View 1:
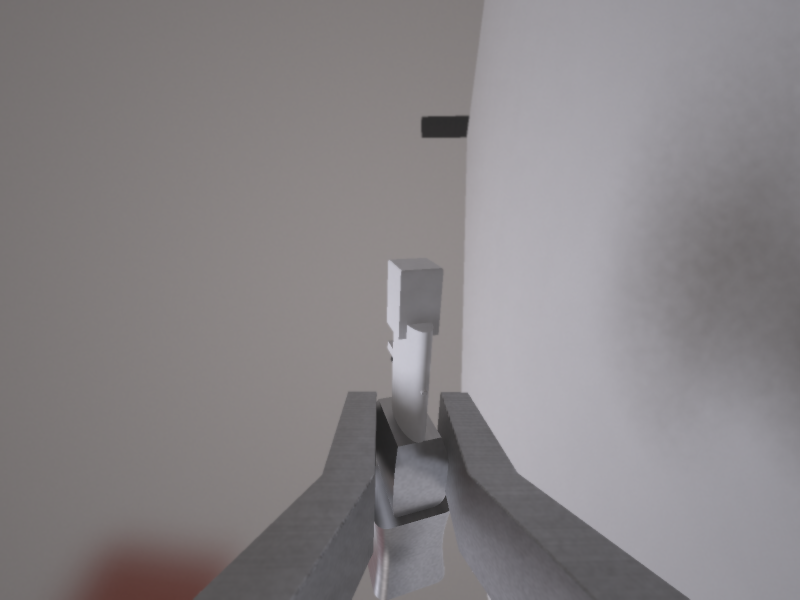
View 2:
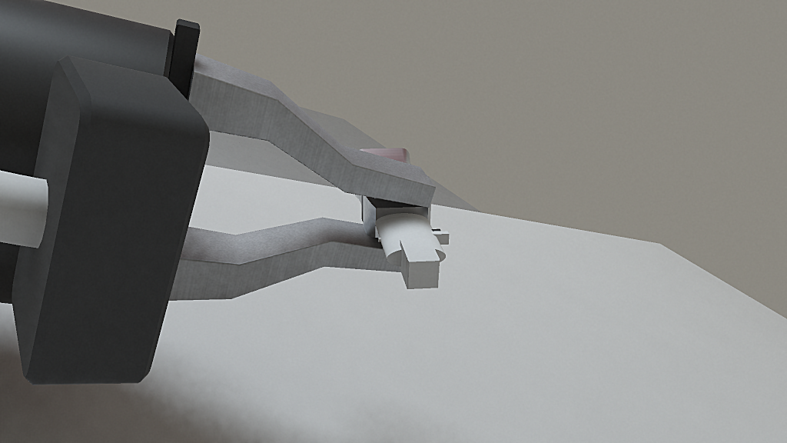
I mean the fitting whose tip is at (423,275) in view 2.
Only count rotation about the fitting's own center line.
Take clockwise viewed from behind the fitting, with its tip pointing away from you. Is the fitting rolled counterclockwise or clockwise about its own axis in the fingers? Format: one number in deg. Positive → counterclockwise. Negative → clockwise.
-15
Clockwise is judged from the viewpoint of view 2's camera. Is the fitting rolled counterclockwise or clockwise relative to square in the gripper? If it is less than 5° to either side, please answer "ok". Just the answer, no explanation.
Counterclockwise
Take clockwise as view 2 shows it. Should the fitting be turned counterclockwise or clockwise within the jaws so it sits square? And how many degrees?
15° clockwise
